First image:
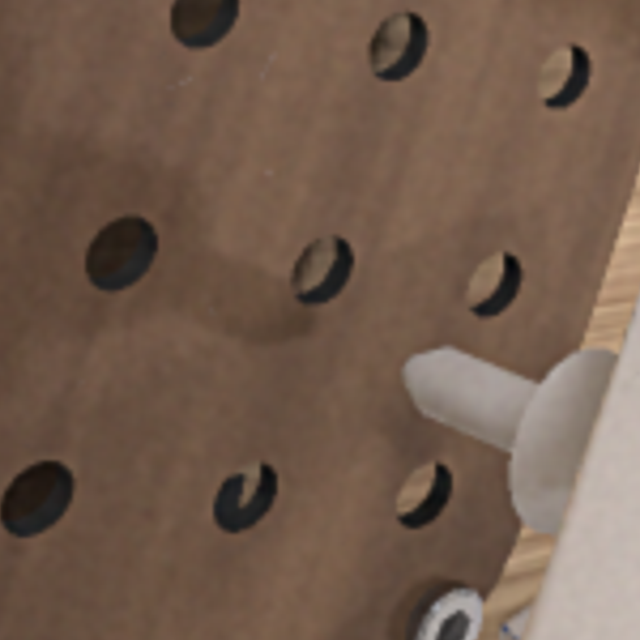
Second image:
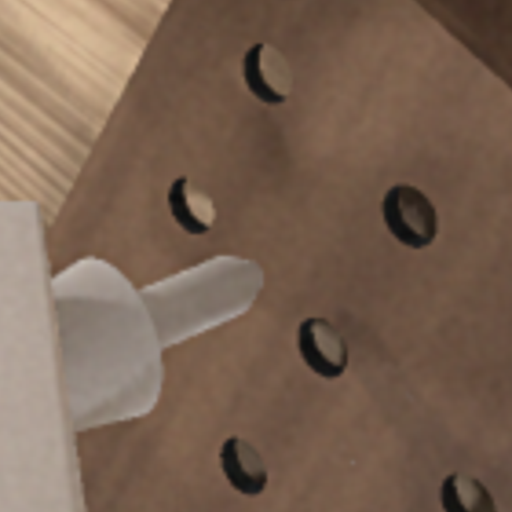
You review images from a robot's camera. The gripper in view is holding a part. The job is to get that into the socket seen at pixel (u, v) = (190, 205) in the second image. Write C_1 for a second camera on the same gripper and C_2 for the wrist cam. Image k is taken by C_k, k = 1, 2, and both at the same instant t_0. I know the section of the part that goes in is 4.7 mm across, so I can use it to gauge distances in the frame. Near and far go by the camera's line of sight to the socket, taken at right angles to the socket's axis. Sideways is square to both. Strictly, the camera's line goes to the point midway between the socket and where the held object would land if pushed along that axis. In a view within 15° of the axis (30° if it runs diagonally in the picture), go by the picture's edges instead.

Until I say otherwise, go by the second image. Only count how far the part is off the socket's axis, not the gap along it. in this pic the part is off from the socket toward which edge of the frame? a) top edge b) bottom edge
b

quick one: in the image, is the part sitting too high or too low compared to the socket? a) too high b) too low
b

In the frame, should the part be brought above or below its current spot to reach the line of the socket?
Above

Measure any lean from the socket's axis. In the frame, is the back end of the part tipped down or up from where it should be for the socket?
up

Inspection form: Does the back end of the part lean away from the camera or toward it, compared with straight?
The back end leans 8° away from the camera.

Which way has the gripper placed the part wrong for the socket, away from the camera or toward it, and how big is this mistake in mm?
Toward the camera, 8.2 mm.
